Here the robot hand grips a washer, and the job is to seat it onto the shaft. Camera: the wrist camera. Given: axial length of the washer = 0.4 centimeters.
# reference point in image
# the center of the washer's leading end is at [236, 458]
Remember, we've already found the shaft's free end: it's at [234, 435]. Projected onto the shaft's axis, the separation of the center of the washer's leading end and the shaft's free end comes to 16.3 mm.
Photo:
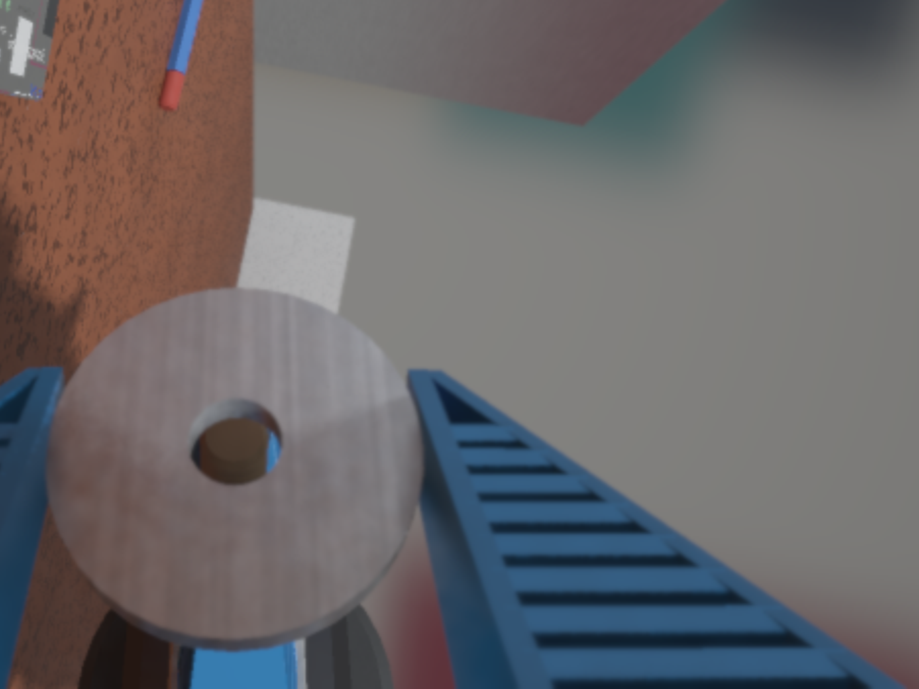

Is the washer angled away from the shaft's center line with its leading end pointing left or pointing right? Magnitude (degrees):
1.5° right

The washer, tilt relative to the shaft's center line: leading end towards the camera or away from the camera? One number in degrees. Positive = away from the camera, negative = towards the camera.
4.2

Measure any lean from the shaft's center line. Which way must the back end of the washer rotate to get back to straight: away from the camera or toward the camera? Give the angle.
Away from the camera, 4.2°

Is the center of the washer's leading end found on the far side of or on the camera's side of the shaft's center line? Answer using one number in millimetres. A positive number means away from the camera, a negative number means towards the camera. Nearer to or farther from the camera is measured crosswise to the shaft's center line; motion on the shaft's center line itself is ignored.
-12.8

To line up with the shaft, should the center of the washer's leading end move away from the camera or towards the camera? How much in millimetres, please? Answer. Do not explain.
12.8 mm away
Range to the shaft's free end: 12.8 cm
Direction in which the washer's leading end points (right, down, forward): [-0.01, 0.66, 0.75]
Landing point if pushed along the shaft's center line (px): [235, 528]
